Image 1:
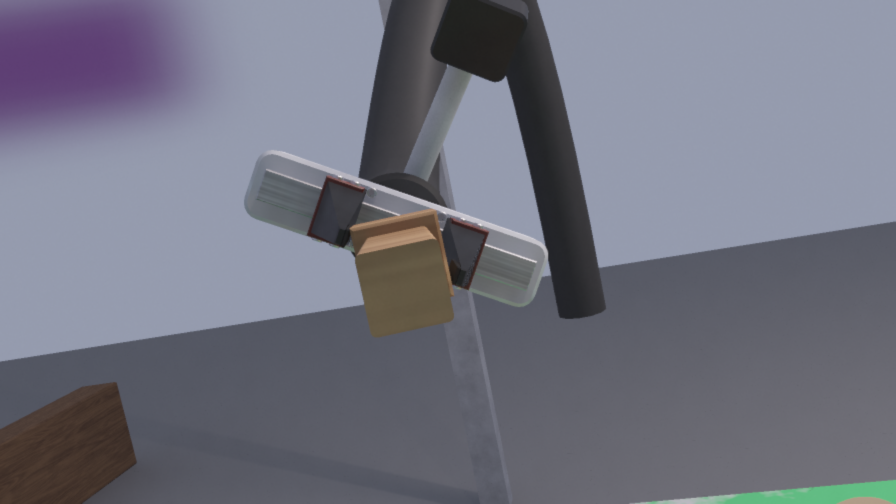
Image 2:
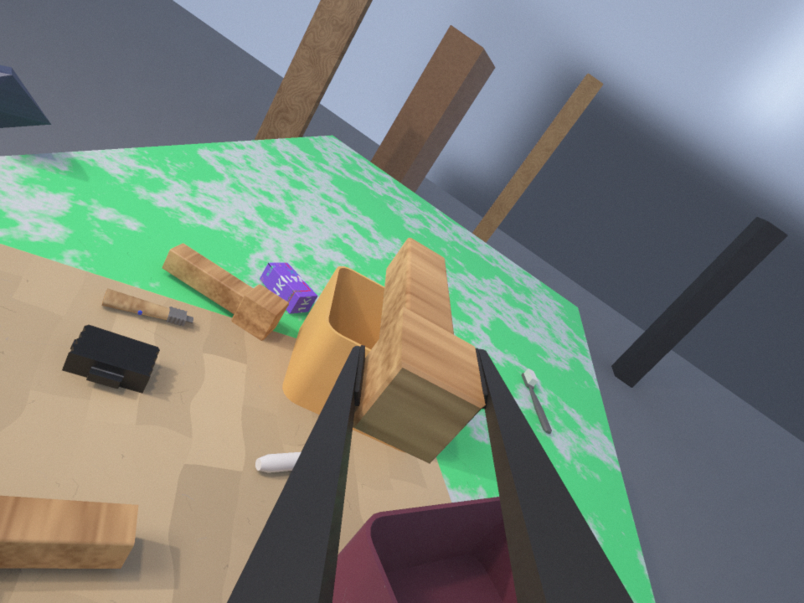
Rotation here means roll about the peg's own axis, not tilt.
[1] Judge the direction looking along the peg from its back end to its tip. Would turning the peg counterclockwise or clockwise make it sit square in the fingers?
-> Counterclockwise
